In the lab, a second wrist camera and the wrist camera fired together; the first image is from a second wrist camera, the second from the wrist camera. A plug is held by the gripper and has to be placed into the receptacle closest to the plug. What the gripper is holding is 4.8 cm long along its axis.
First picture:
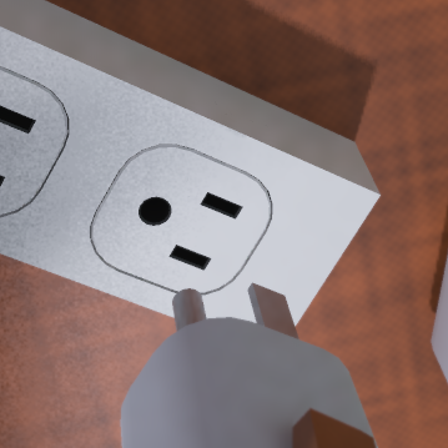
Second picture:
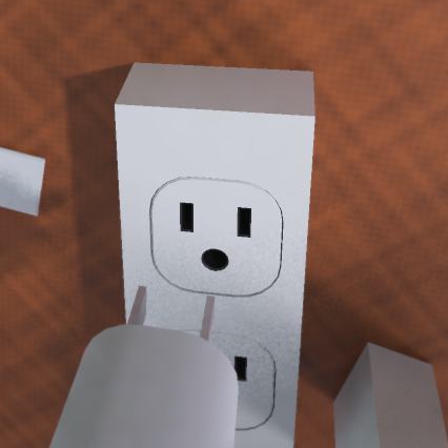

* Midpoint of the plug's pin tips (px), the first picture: (218, 310)
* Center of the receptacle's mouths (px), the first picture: (182, 222)
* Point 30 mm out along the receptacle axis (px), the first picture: (193, 329)
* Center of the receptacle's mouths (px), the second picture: (215, 238)
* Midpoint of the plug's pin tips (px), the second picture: (175, 325)
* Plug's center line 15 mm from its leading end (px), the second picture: (162, 385)
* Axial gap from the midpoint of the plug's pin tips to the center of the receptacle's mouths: 29.7 mm
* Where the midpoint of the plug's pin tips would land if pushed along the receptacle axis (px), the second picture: (194, 229)
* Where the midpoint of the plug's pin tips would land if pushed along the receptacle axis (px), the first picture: (203, 207)
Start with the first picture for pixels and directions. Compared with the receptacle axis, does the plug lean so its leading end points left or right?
Left
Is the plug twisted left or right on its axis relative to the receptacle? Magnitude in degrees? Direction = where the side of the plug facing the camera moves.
2° right
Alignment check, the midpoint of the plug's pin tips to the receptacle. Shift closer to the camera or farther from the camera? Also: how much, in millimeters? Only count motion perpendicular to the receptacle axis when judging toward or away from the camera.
2.6 mm farther
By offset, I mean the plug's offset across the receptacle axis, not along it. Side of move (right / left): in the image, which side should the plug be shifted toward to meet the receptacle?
Left
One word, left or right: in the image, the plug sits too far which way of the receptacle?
right
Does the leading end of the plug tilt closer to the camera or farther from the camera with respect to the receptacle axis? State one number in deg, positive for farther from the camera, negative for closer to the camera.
-2
